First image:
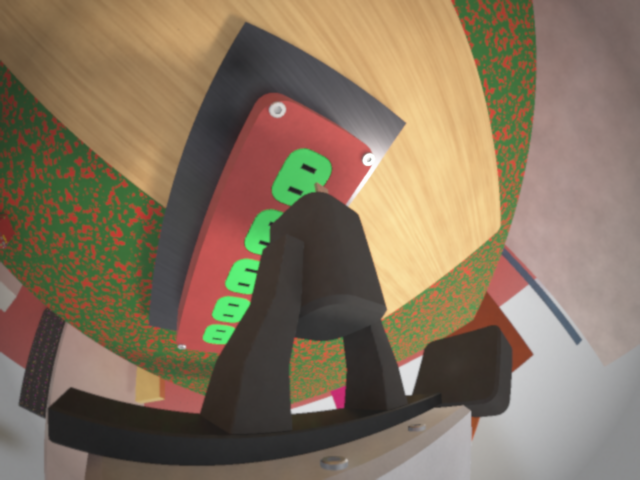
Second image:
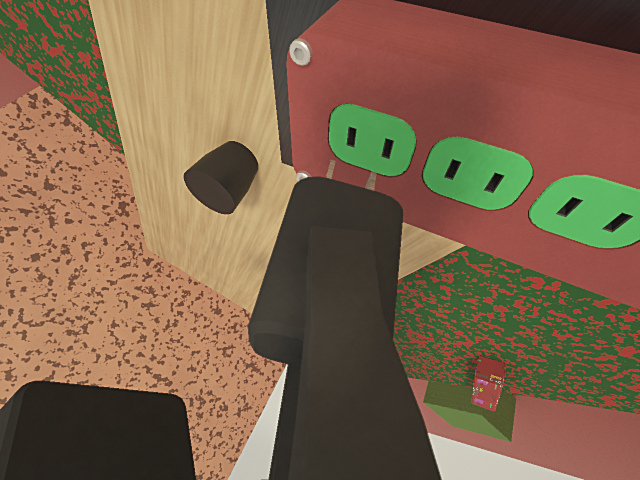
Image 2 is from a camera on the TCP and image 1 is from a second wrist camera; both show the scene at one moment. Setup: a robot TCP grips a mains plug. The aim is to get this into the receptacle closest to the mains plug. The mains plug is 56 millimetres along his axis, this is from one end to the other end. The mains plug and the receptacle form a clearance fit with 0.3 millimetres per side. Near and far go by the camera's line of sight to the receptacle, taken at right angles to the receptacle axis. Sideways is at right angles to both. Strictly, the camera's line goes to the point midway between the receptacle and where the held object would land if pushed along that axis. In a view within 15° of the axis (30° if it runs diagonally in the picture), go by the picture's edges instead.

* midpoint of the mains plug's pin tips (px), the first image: (310, 195)
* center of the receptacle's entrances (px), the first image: (302, 180)
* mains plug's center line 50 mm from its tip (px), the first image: (327, 307)
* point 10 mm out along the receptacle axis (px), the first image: (307, 189)
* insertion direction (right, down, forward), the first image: [-0.30, -0.62, 0.73]
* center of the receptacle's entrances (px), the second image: (369, 143)
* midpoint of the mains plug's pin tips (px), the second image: (351, 172)
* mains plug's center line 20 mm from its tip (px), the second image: (340, 224)
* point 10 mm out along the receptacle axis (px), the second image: (358, 161)
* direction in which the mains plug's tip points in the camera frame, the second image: [0.19, -0.82, 0.53]
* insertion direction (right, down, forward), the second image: [0.42, -0.74, 0.52]
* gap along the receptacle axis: 15.3 mm
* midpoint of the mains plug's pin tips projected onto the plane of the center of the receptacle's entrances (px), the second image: (369, 142)
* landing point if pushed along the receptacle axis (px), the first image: (302, 179)
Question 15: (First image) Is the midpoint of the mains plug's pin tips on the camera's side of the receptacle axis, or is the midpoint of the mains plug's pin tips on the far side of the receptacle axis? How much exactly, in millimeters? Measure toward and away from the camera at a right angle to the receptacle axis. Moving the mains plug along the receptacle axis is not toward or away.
0.0 mm
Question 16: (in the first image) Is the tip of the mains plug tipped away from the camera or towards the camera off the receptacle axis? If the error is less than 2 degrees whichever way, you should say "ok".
towards
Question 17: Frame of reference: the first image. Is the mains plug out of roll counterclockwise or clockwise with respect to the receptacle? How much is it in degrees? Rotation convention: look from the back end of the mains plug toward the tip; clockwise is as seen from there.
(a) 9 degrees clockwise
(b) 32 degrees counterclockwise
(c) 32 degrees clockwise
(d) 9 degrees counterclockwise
a
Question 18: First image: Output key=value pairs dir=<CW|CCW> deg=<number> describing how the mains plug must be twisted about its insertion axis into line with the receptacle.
dir=CCW deg=9
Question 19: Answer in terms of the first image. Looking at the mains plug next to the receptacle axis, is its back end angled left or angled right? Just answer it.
left
